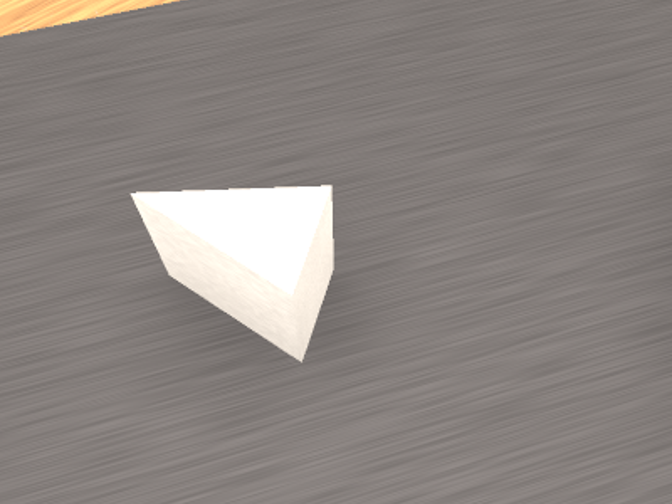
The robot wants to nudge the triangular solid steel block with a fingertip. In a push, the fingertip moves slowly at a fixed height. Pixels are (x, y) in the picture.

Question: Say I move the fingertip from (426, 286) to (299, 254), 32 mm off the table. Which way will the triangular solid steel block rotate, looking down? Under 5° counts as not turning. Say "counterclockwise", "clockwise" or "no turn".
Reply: no turn
